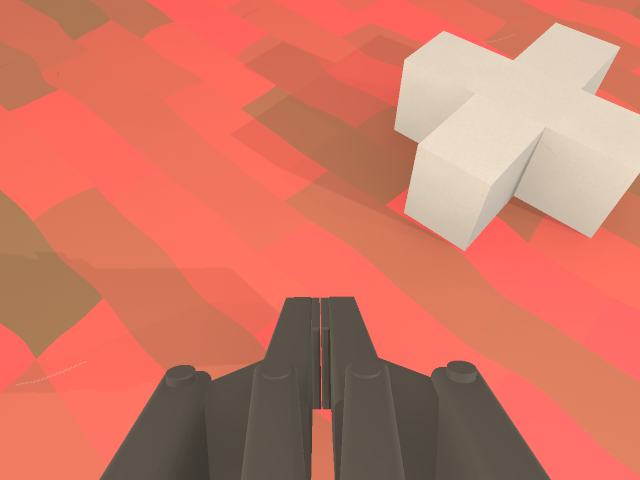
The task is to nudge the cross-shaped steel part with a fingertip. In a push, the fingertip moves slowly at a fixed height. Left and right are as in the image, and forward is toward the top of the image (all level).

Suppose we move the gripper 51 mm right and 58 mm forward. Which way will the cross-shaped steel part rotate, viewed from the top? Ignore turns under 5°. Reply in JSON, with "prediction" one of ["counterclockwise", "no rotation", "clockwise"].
{"prediction": "no rotation"}

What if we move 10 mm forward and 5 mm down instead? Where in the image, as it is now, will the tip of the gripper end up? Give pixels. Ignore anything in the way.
(320, 306)

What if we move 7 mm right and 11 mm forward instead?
(346, 293)

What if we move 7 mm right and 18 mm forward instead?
(345, 271)

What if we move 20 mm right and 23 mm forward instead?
(392, 256)
